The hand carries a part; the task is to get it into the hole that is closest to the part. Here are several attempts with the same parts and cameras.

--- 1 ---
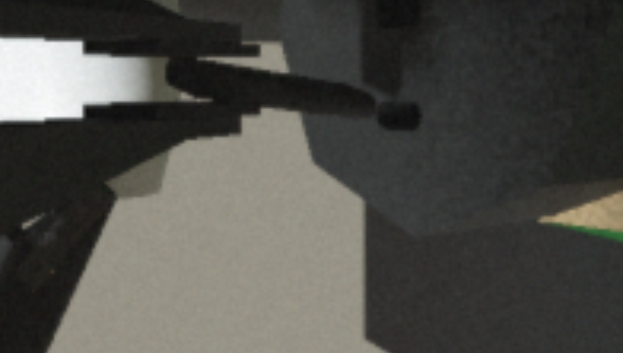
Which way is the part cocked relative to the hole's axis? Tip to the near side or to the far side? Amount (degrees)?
7 deg to the far side

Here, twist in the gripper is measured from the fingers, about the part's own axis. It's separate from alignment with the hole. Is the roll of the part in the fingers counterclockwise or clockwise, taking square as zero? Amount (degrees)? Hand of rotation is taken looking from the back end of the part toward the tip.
16 deg clockwise
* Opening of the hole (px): [398, 115]

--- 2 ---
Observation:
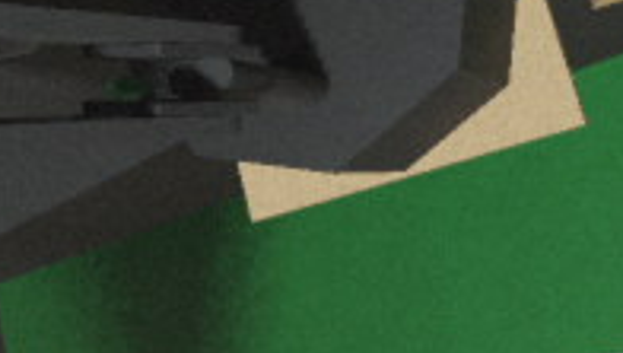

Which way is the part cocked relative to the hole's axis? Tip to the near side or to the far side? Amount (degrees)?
3 deg to the far side

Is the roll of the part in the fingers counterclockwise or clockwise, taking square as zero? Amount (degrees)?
11 deg counterclockwise
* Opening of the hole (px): [286, 70]

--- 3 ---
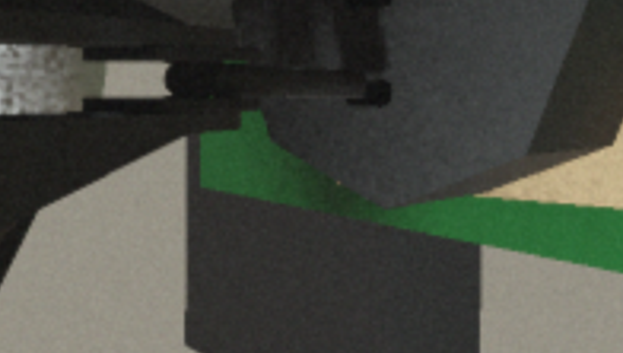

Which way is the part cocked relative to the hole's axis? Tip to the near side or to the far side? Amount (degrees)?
0 deg

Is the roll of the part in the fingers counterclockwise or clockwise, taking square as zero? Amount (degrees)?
0 deg
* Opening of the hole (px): [367, 92]

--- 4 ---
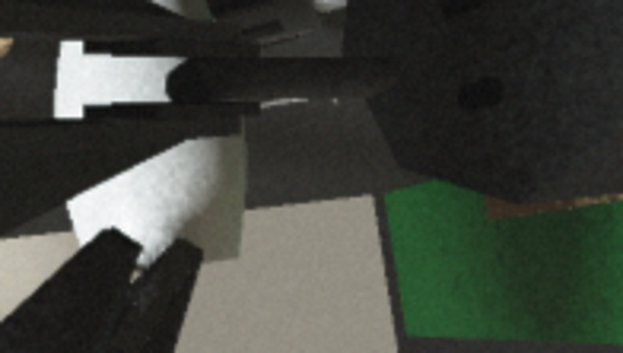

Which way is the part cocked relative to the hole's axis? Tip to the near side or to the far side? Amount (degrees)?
4 deg to the near side

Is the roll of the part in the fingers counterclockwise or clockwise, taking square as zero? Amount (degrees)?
18 deg counterclockwise
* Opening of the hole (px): [480, 93]
